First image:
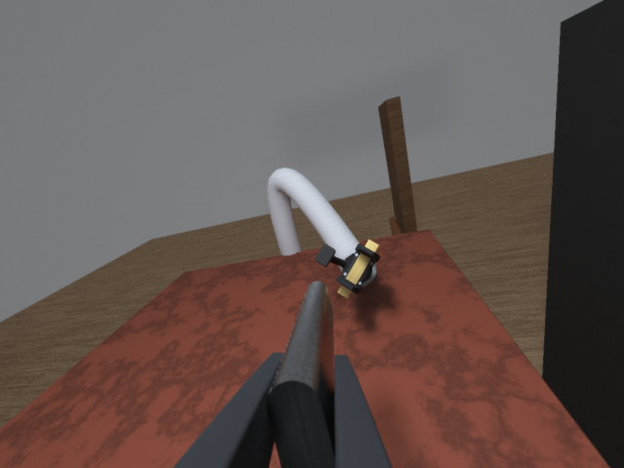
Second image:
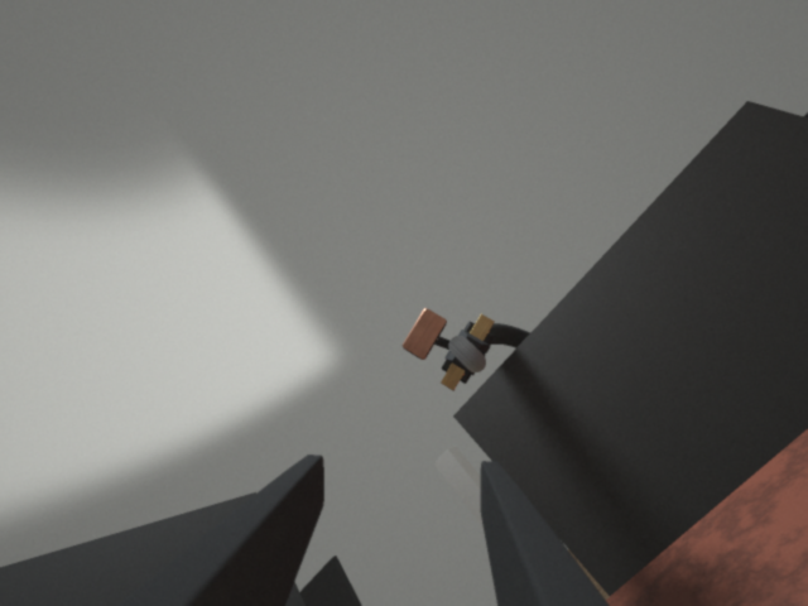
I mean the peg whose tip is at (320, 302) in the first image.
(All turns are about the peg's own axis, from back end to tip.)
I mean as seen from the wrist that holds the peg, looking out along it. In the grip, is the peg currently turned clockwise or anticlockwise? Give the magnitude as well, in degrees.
14 deg anticlockwise
